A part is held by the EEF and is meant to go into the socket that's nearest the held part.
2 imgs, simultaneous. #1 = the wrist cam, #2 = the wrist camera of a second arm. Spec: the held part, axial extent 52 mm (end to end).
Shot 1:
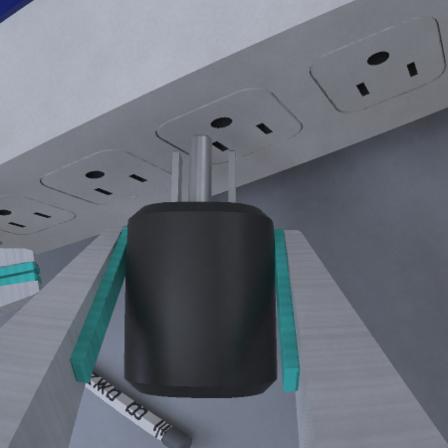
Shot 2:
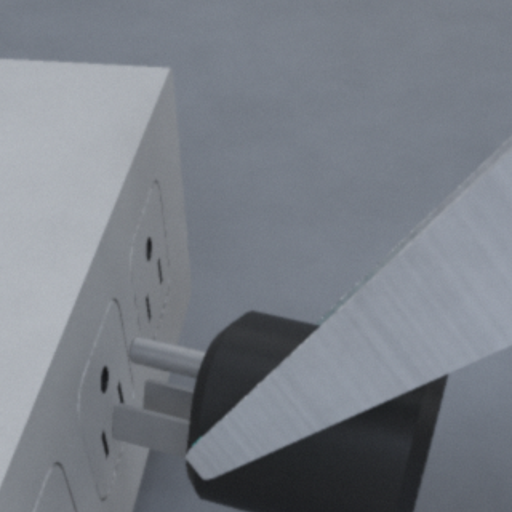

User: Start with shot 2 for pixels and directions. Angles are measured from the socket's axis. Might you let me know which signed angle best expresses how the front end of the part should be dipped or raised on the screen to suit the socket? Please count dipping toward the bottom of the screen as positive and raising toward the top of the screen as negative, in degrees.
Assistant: +8.6°
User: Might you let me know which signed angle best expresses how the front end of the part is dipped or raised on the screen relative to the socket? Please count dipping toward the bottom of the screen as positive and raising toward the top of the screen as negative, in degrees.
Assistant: -8.6°
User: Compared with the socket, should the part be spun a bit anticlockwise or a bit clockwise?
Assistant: anticlockwise
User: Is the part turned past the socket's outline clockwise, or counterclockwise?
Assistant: clockwise
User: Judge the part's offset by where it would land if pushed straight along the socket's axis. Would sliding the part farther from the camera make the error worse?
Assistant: No
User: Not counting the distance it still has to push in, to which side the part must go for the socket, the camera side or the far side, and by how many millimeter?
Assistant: To the far side, 10.0 mm.
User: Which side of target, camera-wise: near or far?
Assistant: Near.
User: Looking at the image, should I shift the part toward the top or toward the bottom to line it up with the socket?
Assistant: Shift it toward the bottom of the image.
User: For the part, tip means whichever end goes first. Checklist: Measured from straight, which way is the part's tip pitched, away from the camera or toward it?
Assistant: The tip is pitched 7.9° away from the camera.
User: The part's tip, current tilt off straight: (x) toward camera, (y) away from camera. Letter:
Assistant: y
